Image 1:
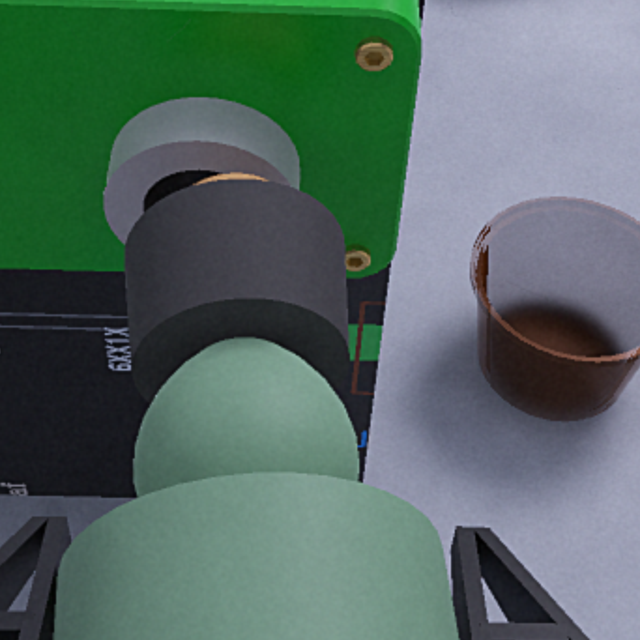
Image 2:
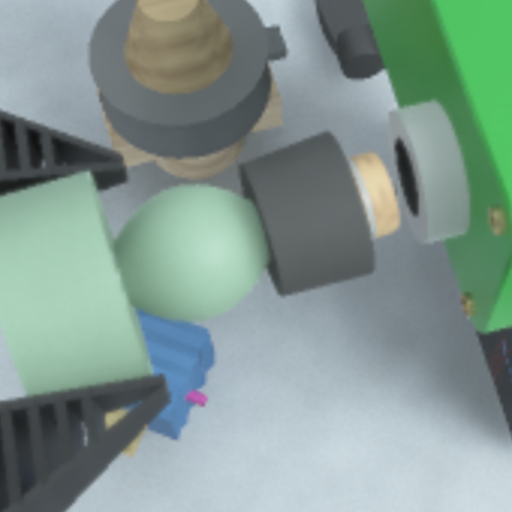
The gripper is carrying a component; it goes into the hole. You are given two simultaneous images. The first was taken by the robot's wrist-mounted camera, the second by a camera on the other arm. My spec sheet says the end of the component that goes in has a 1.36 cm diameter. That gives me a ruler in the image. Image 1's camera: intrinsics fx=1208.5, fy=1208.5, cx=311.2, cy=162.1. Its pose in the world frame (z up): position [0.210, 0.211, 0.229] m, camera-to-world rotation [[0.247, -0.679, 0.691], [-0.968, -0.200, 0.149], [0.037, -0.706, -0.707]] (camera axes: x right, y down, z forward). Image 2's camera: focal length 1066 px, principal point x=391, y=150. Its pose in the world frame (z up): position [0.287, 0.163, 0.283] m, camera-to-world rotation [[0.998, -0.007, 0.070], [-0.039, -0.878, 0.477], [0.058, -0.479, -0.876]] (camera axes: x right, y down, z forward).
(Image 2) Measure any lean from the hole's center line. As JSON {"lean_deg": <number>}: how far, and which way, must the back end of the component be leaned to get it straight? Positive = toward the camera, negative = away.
{"lean_deg": -3}

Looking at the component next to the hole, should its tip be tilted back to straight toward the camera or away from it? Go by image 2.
Its tip should be tilted back toward the camera.

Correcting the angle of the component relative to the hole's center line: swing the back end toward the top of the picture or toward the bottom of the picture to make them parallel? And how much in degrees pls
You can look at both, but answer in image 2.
5° up

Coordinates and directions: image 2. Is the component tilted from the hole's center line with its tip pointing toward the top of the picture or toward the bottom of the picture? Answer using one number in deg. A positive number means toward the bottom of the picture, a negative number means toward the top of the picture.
-5

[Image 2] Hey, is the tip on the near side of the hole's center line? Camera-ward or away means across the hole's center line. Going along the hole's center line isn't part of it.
yes

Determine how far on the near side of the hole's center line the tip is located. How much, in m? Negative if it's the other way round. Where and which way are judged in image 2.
0.0067

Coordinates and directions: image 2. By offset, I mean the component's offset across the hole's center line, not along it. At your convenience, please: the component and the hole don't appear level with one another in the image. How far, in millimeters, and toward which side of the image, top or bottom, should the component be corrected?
Toward the top, 1.3 mm

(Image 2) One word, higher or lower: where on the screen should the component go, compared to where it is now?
higher
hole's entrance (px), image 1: x=201, y=210
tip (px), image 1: x=233, y=214
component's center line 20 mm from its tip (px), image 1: x=241, y=360
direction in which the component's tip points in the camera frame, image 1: [-0.09, -0.70, 0.71]
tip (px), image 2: x=384, y=190
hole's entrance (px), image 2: x=406, y=177
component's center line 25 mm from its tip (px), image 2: x=234, y=238
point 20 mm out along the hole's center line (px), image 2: x=290, y=204
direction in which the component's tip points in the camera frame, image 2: [0.93, -0.29, 0.23]
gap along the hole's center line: 0.0054 m
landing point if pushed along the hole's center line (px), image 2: x=416, y=183
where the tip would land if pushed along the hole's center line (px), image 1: x=235, y=179
